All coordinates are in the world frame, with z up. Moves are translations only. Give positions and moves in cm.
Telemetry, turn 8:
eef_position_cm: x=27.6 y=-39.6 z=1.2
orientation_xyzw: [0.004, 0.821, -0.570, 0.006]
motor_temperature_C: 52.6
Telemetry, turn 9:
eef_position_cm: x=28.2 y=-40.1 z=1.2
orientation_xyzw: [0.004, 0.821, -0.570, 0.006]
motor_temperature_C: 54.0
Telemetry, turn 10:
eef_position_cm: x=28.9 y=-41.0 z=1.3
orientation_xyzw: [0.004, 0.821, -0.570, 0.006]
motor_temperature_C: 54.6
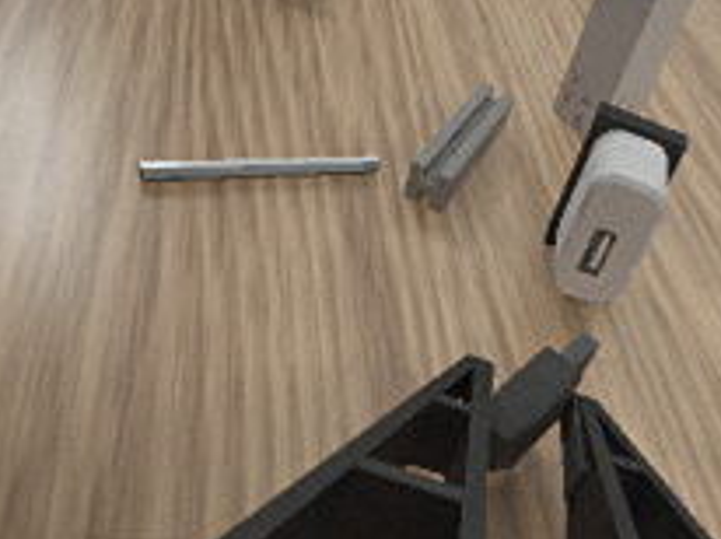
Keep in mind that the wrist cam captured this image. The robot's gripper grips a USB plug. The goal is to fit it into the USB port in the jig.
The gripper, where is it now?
x=28.9 y=-41.0 z=1.3

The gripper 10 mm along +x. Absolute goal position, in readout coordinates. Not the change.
x=29.9 y=-41.0 z=1.3

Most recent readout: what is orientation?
[0.004, 0.821, -0.570, 0.006]
